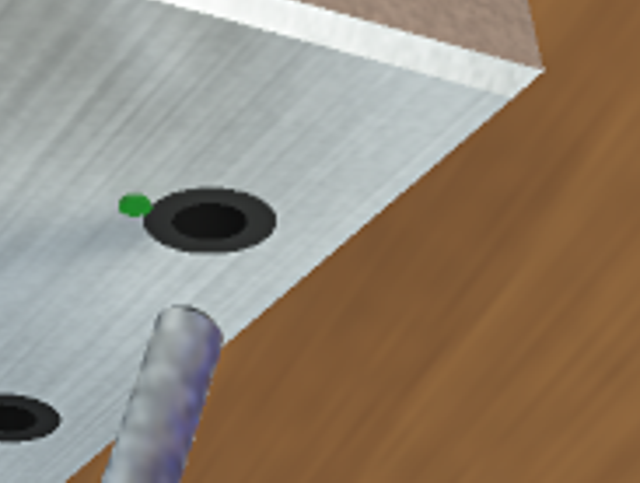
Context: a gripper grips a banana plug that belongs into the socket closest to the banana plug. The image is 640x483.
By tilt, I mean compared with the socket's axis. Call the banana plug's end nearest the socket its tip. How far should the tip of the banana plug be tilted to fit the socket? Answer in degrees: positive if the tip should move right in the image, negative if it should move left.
-19°
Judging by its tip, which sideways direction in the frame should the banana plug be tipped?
Left
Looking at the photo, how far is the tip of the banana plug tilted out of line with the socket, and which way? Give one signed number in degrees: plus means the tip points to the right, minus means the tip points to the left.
19°
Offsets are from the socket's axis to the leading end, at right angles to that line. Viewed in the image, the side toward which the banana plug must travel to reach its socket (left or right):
Right
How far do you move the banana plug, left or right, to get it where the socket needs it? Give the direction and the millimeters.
1.4 mm right
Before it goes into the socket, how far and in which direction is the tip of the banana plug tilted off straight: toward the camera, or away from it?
5° away from the camera
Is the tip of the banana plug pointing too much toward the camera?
No
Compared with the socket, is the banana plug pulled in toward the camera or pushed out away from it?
Pulled in
